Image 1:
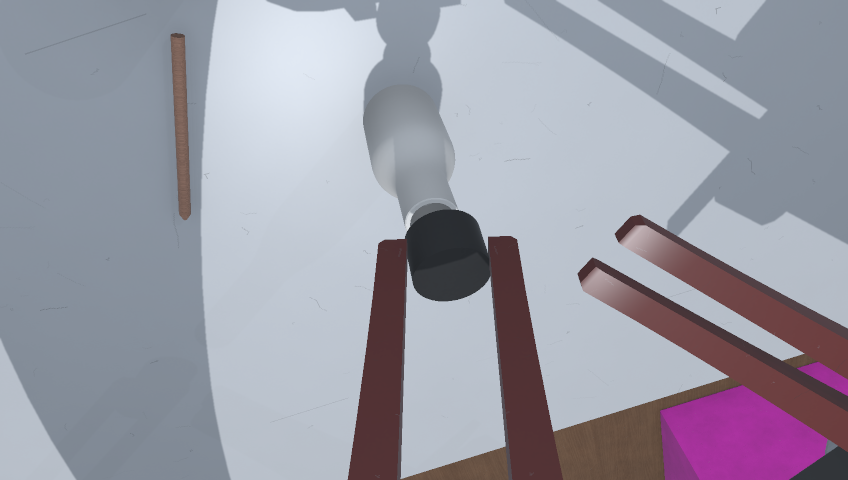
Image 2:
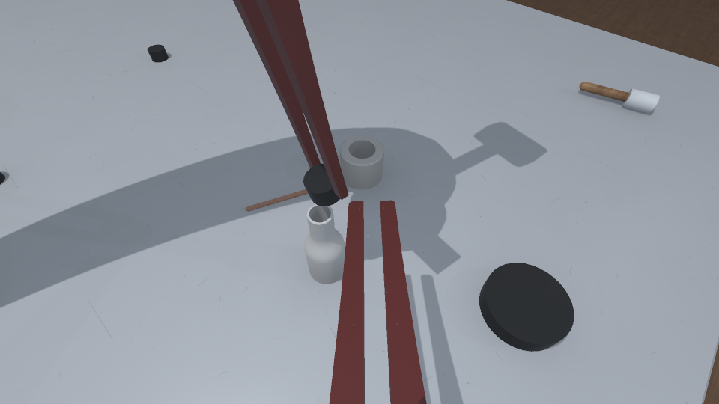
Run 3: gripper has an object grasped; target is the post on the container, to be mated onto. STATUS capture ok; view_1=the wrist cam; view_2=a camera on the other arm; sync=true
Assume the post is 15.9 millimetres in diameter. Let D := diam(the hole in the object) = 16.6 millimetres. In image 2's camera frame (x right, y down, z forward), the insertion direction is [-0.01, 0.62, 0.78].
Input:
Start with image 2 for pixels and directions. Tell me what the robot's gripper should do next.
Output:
Swing the object's tail end 10 deg to the right and 5 deg away from the viewer, pivoting on its leading end. Move the object 5.5 mm to the left and 2.8 mm toward the viewer. Then guide it straight on.
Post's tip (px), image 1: (433,222)
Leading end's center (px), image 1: (442,236)
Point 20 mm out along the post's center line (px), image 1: (446,265)
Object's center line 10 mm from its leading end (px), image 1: (449,265)
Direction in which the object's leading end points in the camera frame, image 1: [-0.17, -0.71, 0.68]
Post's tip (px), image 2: (320,213)
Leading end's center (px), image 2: (326,191)
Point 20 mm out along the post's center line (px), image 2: (316,191)
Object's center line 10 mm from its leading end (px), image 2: (322,181)
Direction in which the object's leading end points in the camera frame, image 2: [0.15, 0.53, 0.84]
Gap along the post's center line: 15.7 mm
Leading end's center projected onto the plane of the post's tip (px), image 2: (328,208)
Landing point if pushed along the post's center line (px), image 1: (431,204)
